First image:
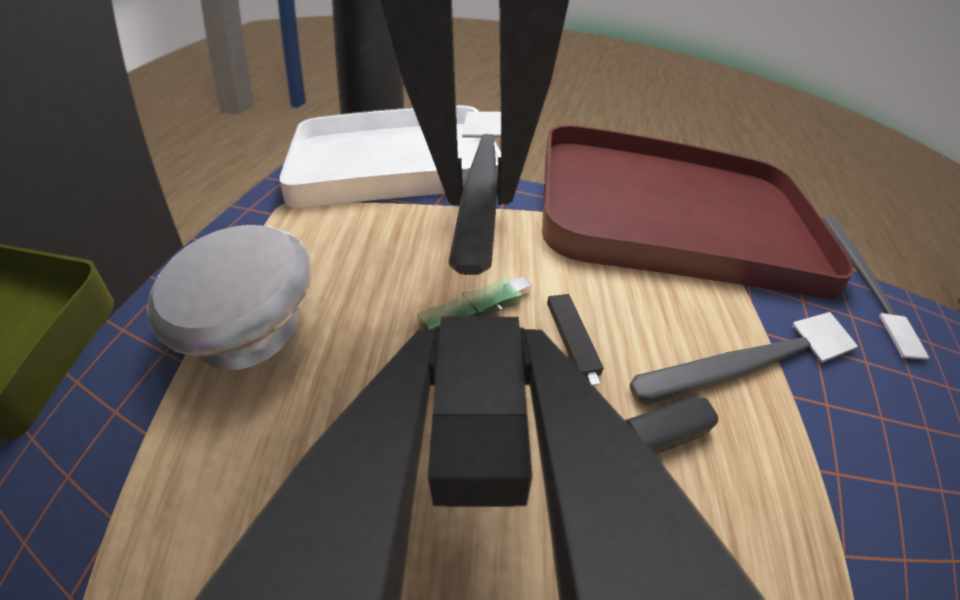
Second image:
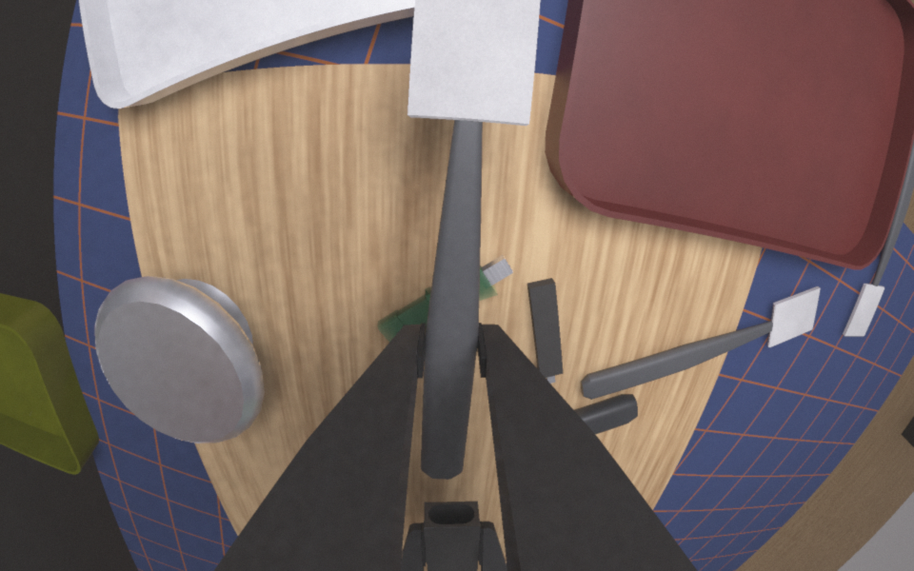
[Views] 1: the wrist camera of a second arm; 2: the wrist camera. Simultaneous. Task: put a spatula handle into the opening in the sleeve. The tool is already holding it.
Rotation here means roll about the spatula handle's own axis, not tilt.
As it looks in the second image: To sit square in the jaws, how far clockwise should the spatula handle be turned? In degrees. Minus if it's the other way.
-0.1
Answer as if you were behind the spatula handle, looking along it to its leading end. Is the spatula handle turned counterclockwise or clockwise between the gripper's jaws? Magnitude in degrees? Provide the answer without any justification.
clockwise, 0.1°
